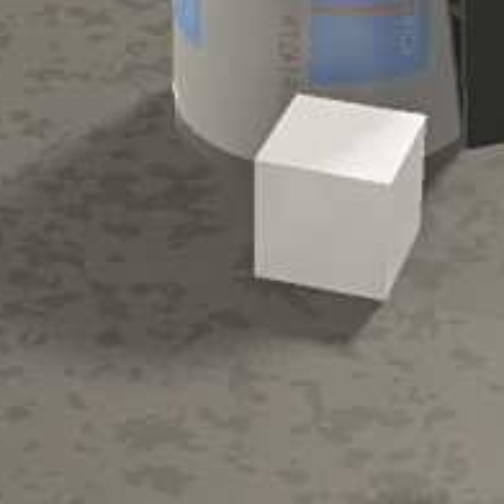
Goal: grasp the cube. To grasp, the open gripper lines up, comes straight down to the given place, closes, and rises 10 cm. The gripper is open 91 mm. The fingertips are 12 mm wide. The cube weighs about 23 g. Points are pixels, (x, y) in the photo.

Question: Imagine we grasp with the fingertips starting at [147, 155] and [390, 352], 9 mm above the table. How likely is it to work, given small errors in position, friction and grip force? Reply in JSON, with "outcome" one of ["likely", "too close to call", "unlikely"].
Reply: {"outcome": "unlikely"}
